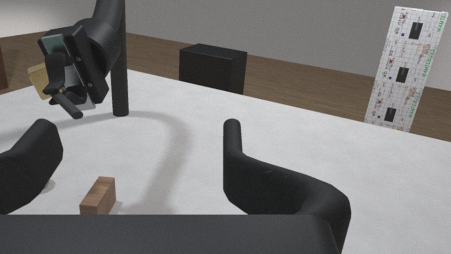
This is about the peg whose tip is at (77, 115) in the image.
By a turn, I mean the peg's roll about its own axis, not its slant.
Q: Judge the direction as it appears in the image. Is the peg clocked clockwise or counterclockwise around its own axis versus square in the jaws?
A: clockwise

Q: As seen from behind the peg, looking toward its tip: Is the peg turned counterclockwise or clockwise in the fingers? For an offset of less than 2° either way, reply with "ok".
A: counterclockwise
